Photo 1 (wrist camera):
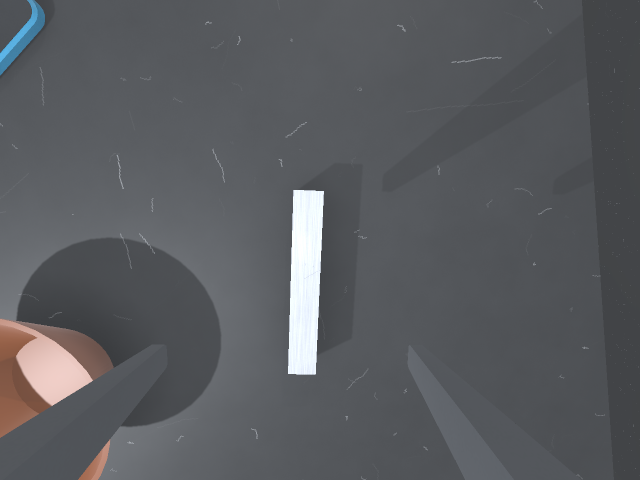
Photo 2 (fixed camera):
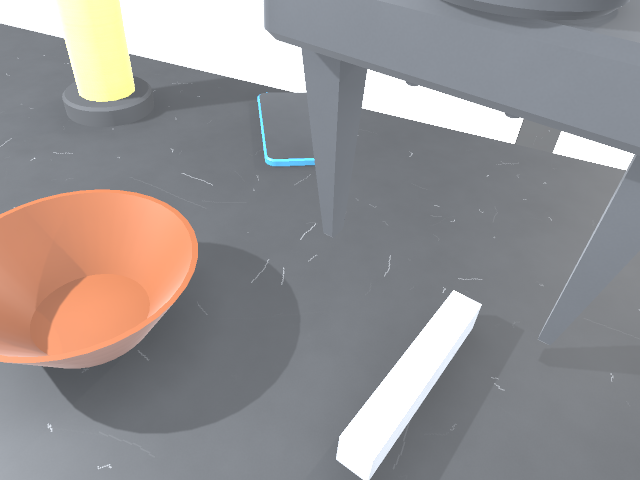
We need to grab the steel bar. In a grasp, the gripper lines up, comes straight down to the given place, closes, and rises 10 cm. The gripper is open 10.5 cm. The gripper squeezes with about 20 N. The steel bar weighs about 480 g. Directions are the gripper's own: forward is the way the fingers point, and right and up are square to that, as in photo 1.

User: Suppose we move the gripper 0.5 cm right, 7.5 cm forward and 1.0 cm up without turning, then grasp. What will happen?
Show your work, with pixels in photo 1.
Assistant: Open fingertips: [230, 281] and [379, 283]
Their height above the table: 1.9 cm
Way in: clear.
The fingers overlap it by 0.5 cm from their tips.
Width at the pads: 1.9 cm
Once gripped, the pads press on it head-on.
Weight: about 480 g
Center of mass: [305, 281], 0.2 cm horizontally from the middle of where it's gripped
The pads can hold that.
Answer: It's held firmly, and lifts cleanly.

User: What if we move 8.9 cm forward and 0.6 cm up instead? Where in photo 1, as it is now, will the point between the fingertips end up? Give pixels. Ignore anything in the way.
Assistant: [299, 281]

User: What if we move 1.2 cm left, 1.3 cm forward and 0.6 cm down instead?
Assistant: [266, 350]

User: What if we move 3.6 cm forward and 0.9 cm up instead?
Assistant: [294, 305]
